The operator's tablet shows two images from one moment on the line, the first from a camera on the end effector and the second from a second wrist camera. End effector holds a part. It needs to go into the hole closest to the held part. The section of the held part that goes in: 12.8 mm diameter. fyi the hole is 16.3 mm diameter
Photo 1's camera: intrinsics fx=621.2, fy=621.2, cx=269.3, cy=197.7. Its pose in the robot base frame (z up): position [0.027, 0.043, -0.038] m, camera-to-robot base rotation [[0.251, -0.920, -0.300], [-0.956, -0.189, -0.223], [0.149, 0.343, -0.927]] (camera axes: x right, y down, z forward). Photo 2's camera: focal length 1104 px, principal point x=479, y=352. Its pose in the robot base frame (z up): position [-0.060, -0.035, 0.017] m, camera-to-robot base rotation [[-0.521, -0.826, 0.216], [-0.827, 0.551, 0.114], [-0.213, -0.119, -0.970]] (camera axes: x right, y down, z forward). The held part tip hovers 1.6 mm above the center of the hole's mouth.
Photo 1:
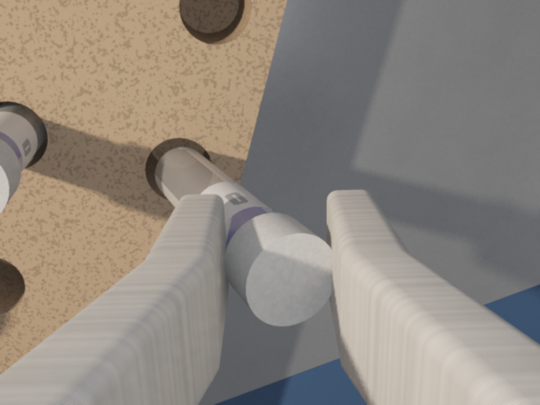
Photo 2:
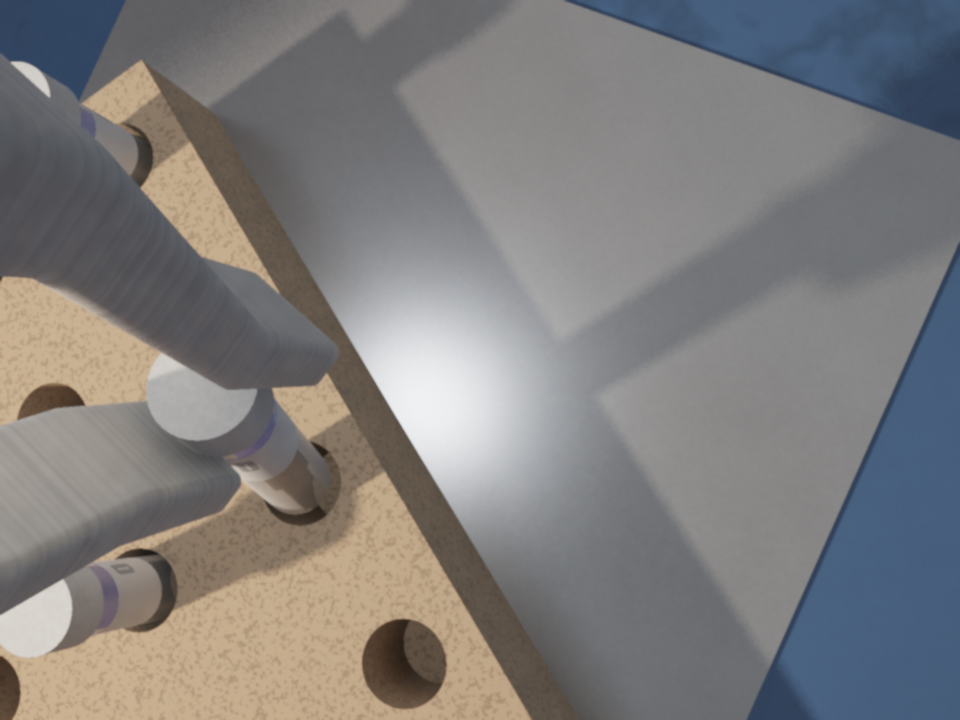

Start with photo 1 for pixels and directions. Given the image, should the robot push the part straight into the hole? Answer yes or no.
No. Swing the part's back end 15 degrees to the left, pivoting on its tip. Then guide it straight in.
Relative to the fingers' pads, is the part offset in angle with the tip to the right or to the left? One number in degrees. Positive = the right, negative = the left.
-23
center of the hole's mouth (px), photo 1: x=179, y=170
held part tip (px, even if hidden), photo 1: x=180, y=172
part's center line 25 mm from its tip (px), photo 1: x=213, y=203
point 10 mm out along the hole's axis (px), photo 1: x=179, y=183
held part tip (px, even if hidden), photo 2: x=298, y=481
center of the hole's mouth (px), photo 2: x=300, y=482
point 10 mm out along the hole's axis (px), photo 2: x=280, y=482
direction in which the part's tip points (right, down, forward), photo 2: [0.05, 0.32, 0.95]
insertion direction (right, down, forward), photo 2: [0.21, 0.12, 0.97]
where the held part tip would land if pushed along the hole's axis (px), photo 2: x=301, y=481
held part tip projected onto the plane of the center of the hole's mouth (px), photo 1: x=180, y=170
